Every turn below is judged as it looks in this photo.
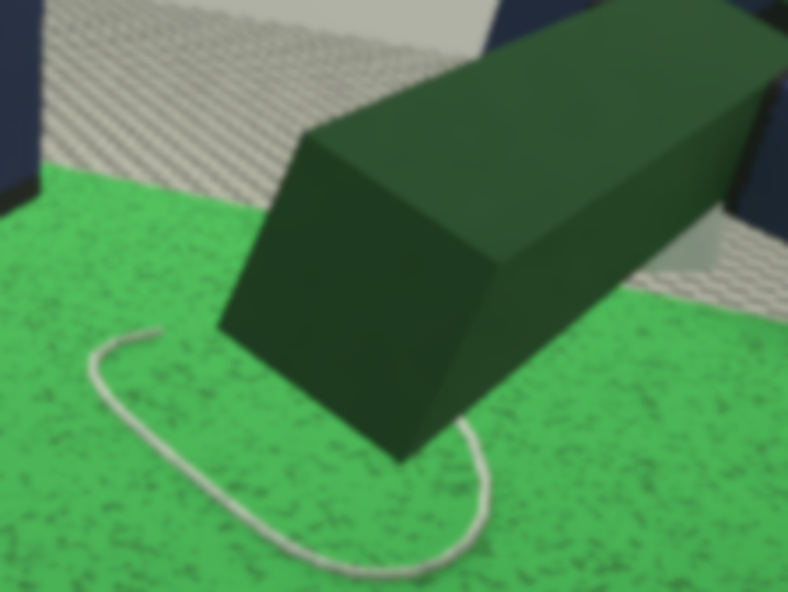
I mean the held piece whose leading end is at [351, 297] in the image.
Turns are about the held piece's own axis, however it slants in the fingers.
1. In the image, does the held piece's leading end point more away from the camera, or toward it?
toward
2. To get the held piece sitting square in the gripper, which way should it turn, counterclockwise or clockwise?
counterclockwise
